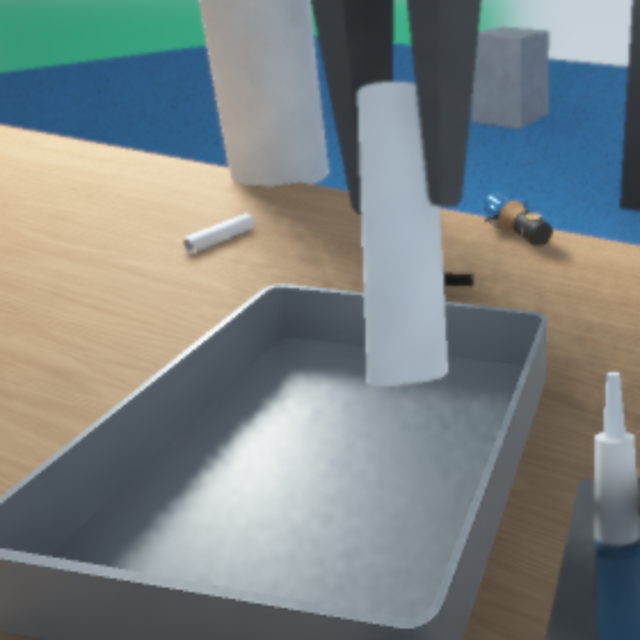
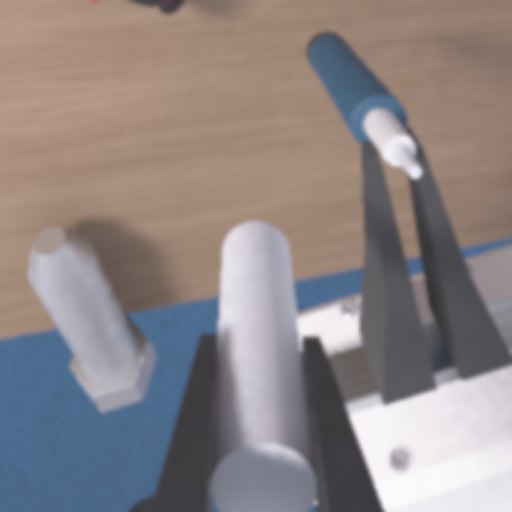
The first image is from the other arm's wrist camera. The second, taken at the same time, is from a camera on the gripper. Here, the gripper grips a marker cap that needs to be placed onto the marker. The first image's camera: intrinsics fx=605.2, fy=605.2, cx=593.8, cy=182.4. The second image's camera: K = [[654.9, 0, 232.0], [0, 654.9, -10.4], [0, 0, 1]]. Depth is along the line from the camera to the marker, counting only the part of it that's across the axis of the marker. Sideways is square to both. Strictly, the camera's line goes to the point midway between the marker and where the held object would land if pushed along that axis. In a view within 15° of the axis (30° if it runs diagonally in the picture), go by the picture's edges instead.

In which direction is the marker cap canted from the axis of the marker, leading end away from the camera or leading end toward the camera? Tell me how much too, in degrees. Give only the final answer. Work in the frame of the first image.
0 deg
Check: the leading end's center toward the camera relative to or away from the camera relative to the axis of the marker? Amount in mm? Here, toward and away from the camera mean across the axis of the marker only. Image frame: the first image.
0.4 mm toward
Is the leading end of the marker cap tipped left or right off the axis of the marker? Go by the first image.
Right
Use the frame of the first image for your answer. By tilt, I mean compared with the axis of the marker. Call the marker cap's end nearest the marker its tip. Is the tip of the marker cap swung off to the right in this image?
Yes.
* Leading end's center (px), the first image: [408, 379]
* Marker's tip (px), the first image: [613, 373]
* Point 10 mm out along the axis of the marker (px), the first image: [611, 304]
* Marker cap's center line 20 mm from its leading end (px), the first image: [402, 237]
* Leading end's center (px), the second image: [255, 250]
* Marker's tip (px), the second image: [415, 172]
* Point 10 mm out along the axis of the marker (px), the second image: [436, 201]
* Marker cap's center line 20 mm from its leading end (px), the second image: [258, 336]
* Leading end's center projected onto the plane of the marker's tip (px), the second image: [255, 248]
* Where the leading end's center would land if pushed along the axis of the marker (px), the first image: [408, 382]
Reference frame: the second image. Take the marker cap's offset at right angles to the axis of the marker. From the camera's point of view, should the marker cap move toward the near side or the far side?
Toward the near side.
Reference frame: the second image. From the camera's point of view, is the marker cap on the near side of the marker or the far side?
The far side.
